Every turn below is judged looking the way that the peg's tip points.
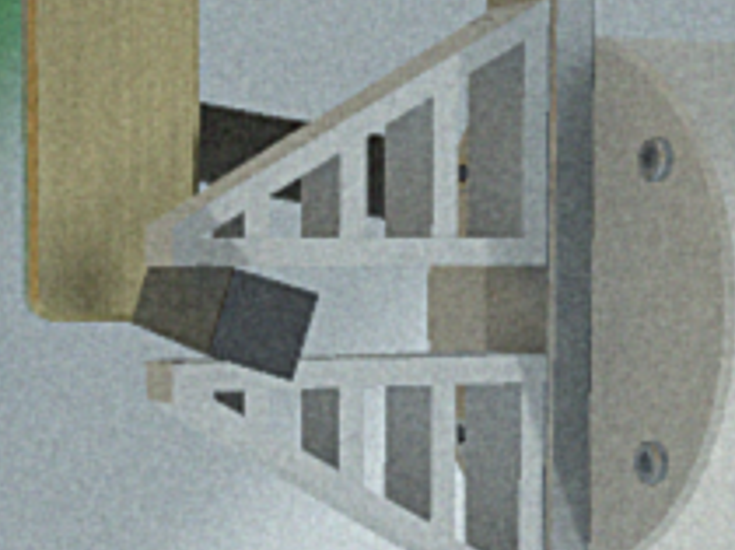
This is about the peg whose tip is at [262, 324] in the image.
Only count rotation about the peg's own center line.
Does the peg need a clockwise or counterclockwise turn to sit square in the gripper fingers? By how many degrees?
17° clockwise

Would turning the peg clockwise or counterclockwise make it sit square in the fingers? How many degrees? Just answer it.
17° clockwise
